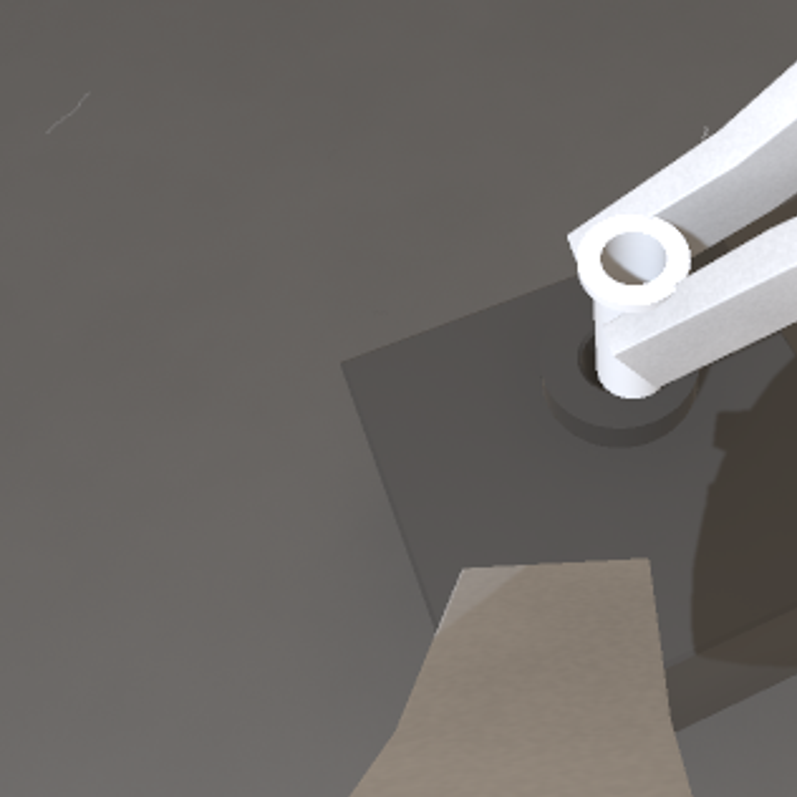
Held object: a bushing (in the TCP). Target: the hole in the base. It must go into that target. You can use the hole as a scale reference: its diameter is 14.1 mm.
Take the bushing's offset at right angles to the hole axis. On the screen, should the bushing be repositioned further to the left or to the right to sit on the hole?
It should be repositioned further to the left.
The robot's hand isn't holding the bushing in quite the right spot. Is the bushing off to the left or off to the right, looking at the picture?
It's off to the right.
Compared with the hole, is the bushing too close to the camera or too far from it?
Too close
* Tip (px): (632, 366)
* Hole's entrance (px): (619, 356)
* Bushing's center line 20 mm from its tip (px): (633, 304)
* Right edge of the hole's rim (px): (657, 356)
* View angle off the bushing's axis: 30 deg
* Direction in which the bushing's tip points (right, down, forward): [0.02, 0.55, 0.83]
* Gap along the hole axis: 4.0 mm
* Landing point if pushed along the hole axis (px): (632, 378)
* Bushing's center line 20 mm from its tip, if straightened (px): (633, 304)
